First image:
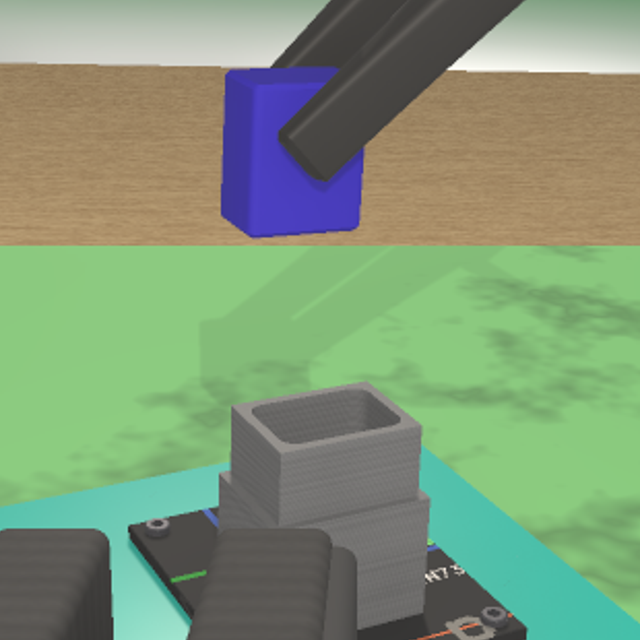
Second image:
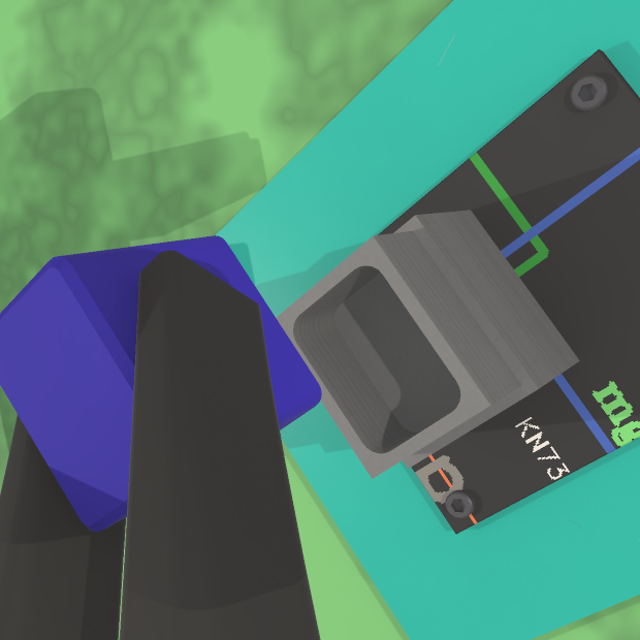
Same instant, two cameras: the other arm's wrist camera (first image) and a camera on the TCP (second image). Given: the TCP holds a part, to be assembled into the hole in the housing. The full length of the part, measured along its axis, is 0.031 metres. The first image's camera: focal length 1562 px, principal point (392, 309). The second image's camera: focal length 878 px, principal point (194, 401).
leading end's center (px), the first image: (289, 224)
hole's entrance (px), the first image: (326, 415)
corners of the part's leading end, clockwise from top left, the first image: (223, 217), (324, 210), (356, 230), (251, 238)
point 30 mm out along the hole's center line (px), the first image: (330, 286)
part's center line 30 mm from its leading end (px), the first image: (296, 81)
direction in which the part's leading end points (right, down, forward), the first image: [-0.07, 0.94, 0.33]
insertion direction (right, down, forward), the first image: [-0.05, 0.93, 0.36]
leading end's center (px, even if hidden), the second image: (229, 347)
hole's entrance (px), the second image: (372, 361)
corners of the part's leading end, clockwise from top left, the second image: (147, 306), (221, 239), (321, 393), (238, 450)
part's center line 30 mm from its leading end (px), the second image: (78, 397)
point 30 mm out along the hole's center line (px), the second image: (283, 395)
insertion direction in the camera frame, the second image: [0.59, -0.20, 0.78]
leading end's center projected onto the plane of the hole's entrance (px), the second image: (370, 308)
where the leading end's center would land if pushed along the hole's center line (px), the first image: (284, 411)
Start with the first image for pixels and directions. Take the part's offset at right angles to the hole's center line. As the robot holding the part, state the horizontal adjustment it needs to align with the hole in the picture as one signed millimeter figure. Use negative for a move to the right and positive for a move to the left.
-9.0 mm
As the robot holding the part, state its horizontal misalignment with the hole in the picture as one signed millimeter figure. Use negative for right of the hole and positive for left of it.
+9.0 mm
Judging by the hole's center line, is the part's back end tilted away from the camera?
yes
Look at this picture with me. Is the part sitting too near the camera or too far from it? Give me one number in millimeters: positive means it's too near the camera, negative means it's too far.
-1.3 mm
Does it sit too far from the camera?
Yes.
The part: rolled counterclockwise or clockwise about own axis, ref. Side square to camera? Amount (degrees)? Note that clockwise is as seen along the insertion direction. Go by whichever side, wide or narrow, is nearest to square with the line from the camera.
counterclockwise, 25°
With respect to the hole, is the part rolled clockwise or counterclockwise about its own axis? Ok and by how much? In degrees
clockwise, 1°
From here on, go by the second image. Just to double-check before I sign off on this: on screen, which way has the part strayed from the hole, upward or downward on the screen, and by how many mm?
Upward, 8.6 mm
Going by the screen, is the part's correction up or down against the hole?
The correction is down on the screen.
